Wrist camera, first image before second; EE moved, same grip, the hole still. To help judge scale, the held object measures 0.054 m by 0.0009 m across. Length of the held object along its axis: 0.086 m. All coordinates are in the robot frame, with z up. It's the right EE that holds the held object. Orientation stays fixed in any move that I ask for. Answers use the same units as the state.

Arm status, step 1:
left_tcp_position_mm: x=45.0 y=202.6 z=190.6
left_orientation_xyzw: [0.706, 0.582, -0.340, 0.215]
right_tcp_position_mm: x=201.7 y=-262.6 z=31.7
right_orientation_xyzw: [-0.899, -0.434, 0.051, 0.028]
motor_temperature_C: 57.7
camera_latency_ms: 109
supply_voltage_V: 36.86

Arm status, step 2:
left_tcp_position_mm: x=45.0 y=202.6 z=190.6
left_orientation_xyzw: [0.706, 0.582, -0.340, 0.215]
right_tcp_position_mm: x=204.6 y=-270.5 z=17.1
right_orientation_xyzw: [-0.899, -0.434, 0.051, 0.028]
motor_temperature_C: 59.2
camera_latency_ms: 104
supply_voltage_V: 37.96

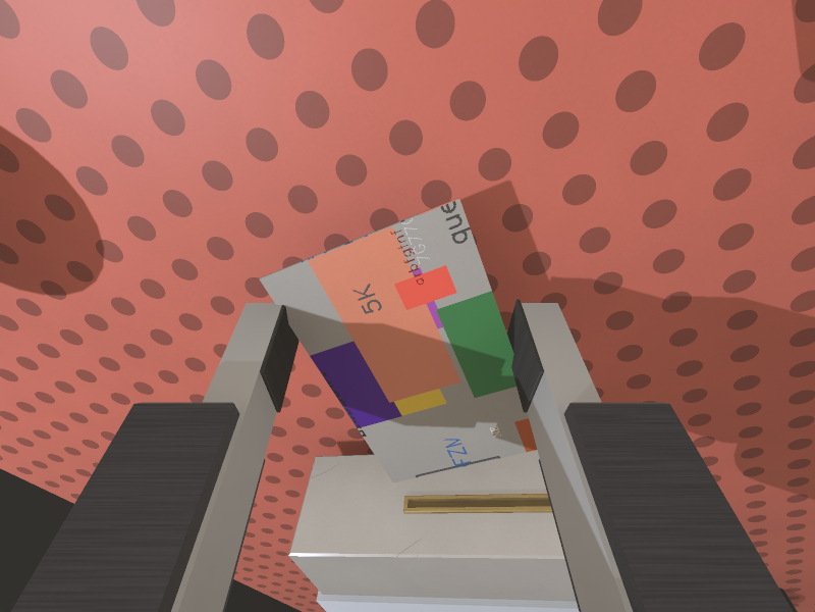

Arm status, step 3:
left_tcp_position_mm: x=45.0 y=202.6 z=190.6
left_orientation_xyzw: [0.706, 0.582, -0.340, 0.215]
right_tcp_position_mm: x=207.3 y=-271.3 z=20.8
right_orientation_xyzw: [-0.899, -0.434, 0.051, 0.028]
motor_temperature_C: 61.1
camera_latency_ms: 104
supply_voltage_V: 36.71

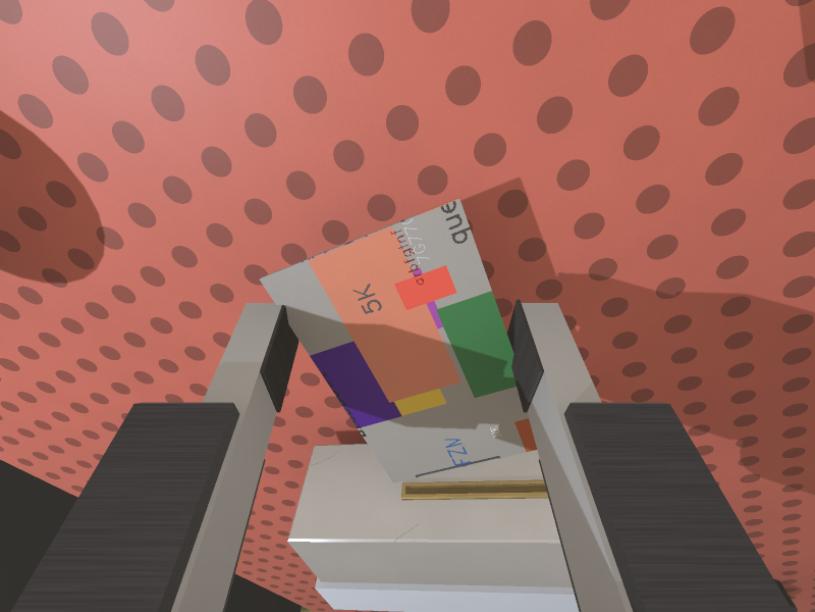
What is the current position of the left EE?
x=45.0 y=202.6 z=190.6

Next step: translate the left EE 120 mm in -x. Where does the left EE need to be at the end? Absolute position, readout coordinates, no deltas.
x=-75.0 y=202.6 z=190.6

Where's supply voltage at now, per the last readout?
36.71 V
